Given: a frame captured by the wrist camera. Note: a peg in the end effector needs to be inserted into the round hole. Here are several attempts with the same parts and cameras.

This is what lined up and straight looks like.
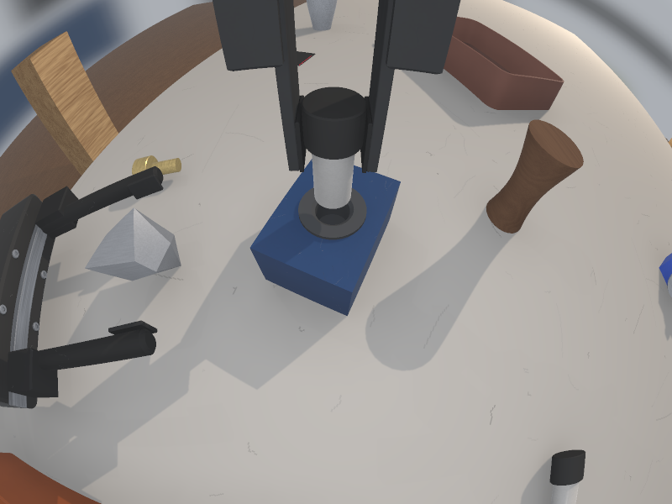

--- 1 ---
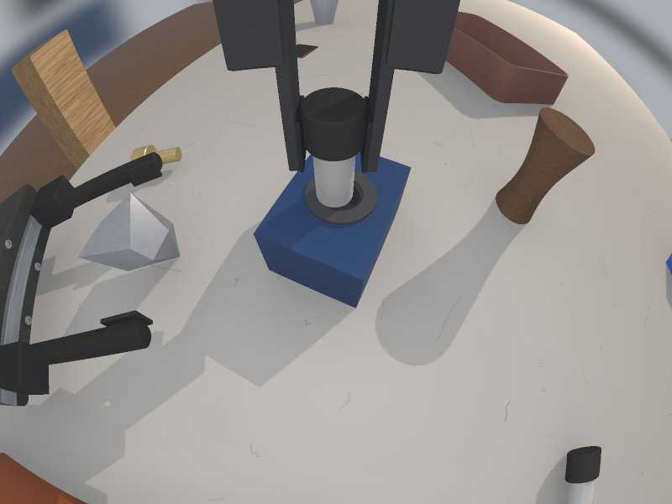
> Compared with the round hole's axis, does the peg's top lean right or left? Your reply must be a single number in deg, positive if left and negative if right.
1

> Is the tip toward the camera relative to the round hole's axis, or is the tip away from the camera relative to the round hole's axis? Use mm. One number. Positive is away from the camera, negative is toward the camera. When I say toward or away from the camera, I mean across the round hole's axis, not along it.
0

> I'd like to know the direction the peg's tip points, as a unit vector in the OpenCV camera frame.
[0.00, 0.44, 0.90]

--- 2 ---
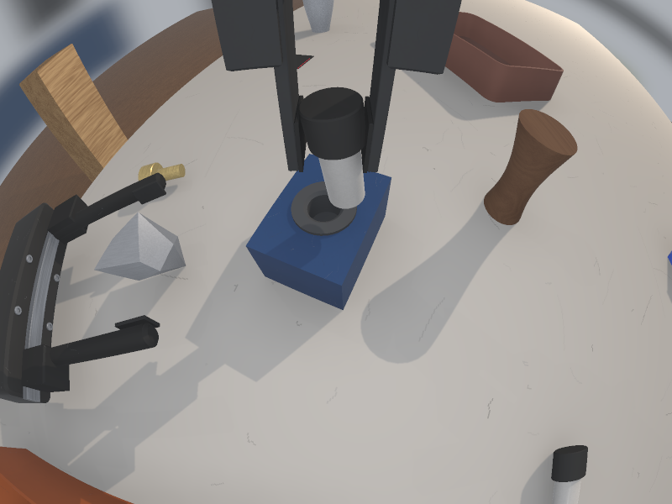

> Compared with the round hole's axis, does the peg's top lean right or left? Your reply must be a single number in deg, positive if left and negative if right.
6

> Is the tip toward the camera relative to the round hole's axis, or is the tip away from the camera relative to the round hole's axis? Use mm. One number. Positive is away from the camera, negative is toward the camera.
-4

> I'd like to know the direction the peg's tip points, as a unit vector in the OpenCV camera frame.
[0.14, 0.47, 0.87]

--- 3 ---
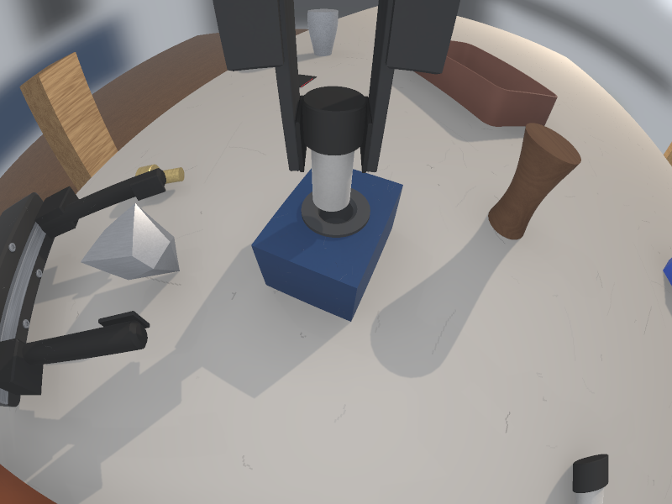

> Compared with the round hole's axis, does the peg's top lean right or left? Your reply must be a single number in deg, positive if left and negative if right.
-1

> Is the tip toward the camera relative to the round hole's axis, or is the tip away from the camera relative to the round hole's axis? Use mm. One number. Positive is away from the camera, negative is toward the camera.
-3

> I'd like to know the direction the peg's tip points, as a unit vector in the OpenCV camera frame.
[-0.03, 0.56, 0.83]

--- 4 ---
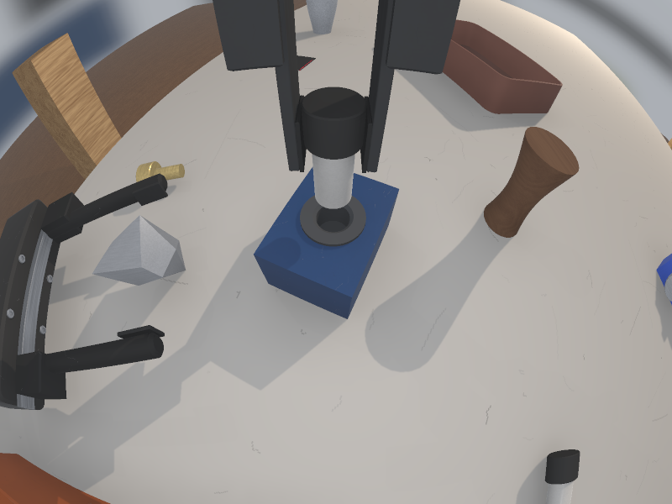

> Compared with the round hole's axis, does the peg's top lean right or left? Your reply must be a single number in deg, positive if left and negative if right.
0

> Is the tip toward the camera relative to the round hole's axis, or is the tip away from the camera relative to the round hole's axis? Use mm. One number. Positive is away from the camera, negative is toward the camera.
0

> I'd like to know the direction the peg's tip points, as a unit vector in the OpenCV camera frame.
[-0.01, 0.48, 0.88]

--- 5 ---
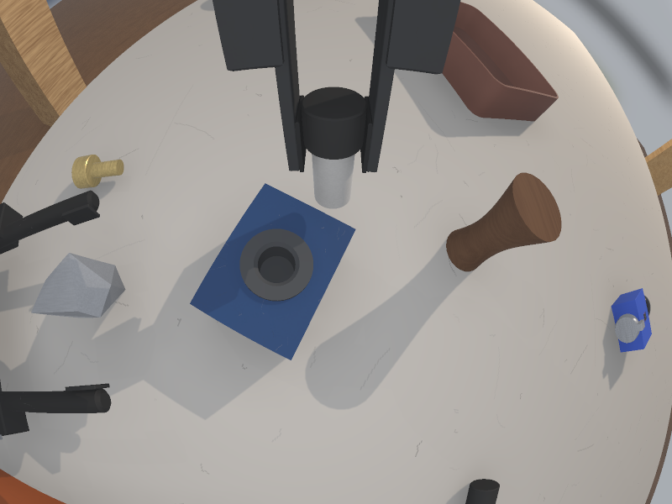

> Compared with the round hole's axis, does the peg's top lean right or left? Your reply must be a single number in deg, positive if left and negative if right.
11

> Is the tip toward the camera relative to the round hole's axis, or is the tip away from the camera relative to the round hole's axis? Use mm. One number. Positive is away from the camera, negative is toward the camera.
30

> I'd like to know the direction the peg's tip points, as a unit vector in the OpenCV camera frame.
[-0.02, 0.47, 0.88]

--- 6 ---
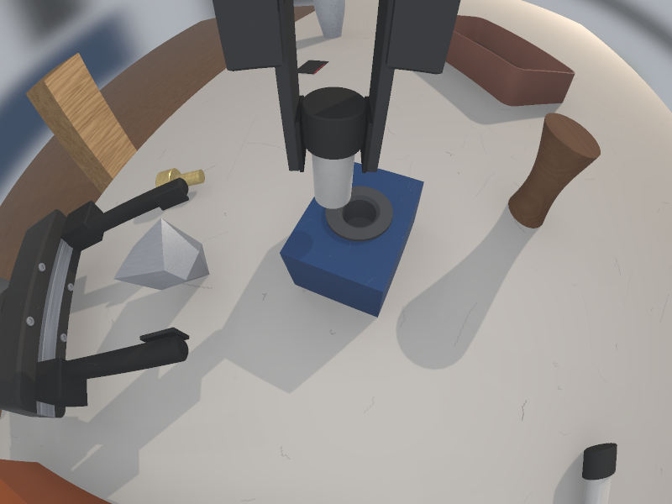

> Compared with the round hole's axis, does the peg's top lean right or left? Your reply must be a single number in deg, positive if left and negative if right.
-5

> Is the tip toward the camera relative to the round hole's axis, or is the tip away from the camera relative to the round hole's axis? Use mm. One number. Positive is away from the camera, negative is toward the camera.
0

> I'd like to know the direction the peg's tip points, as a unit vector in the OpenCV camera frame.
[-0.02, 0.47, 0.88]

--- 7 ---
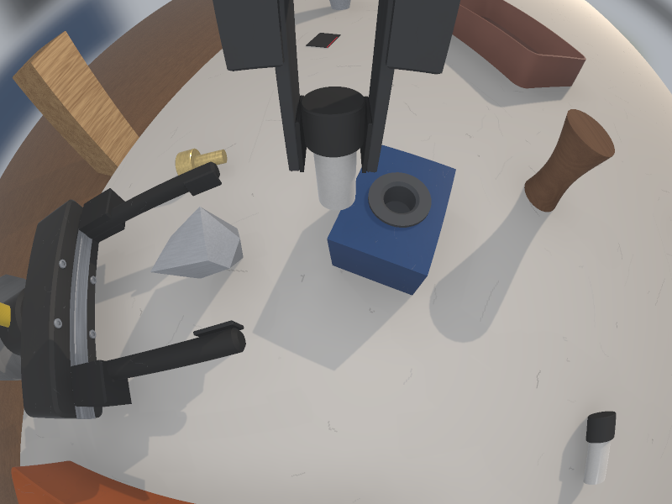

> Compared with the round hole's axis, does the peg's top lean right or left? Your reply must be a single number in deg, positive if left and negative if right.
0

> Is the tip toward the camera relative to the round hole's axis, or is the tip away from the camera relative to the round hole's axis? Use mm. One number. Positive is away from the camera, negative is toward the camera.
-11

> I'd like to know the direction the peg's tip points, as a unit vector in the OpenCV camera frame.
[0.03, 0.52, 0.85]
